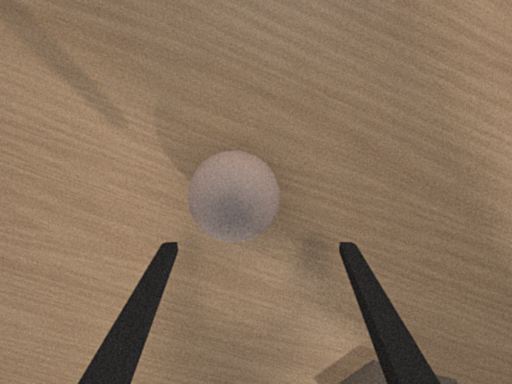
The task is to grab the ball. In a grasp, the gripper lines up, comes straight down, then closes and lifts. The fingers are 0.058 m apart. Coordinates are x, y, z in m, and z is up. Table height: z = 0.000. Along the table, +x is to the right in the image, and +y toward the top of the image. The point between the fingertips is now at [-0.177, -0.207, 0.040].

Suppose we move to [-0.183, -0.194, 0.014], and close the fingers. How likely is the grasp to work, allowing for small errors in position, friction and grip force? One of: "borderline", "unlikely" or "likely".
likely
